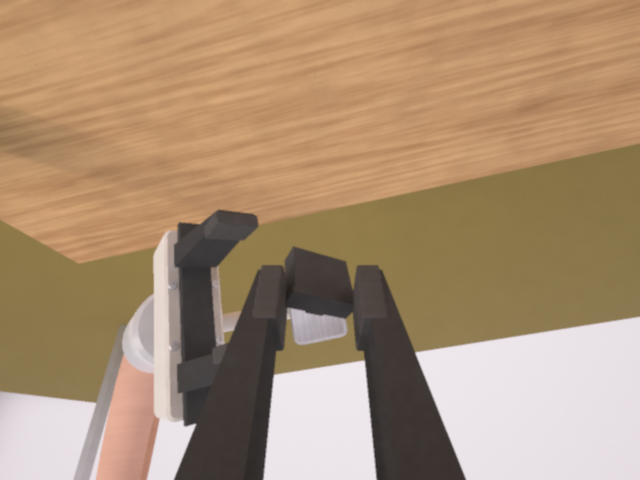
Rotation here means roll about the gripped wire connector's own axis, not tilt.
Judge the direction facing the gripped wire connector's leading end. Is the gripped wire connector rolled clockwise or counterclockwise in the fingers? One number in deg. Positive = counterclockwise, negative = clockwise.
27
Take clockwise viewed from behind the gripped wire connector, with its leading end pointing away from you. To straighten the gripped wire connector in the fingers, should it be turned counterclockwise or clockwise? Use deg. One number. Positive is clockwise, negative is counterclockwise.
-27
